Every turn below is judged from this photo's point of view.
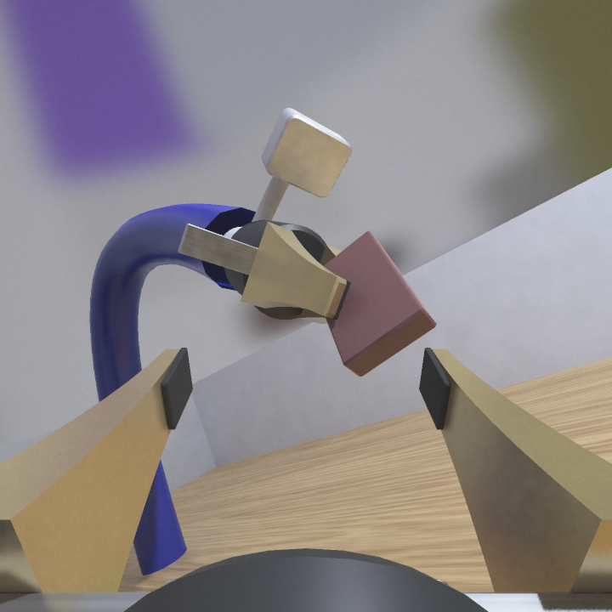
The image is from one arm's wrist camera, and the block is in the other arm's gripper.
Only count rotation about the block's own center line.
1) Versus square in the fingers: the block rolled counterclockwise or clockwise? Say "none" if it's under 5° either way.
Clockwise
